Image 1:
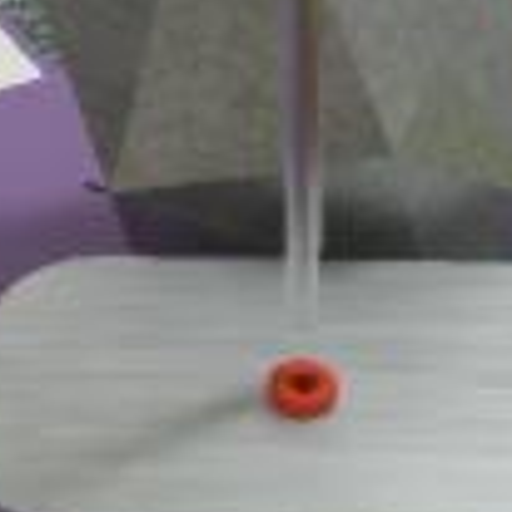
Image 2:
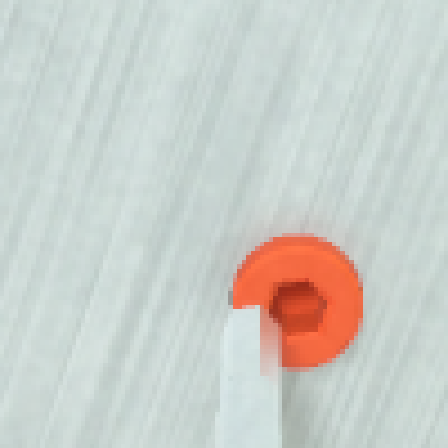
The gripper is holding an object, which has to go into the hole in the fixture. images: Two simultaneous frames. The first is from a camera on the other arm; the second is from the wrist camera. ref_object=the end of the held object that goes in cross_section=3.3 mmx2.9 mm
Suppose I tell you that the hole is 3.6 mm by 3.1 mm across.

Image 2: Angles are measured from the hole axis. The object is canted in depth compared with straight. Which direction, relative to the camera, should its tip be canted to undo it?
Away from the camera
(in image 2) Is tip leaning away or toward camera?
toward
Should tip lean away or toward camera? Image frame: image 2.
away
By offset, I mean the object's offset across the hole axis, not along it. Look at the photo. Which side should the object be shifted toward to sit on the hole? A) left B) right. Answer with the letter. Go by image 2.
B
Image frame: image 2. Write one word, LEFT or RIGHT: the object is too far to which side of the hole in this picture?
LEFT
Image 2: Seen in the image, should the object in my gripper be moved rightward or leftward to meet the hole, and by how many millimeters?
Rightward, 2.7 mm
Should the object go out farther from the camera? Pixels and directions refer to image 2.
Yes
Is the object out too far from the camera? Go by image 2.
No
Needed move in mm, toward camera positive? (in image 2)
-0.8 mm
